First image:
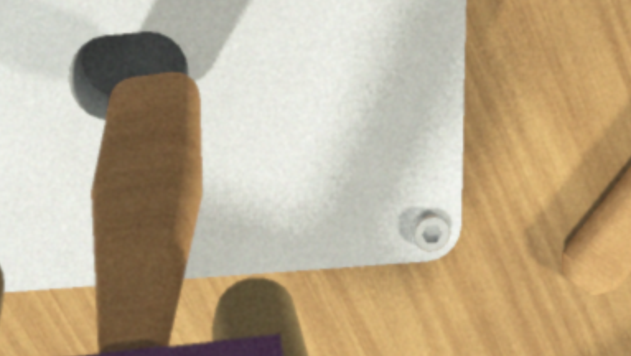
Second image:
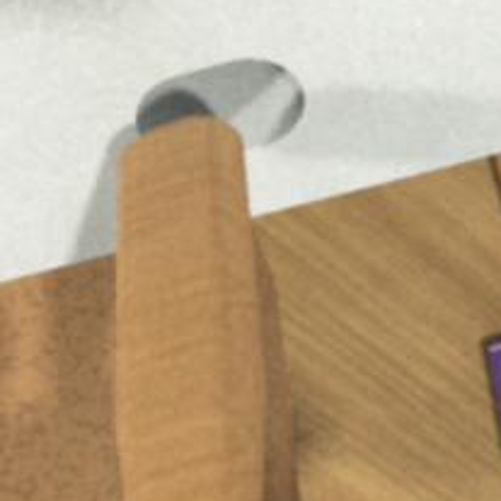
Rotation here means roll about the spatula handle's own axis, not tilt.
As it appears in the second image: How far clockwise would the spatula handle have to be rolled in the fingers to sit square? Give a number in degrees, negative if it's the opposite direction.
15
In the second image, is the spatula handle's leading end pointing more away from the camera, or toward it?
Away
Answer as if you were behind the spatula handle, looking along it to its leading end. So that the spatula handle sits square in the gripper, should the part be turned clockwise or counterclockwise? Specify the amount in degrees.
Clockwise, 15°
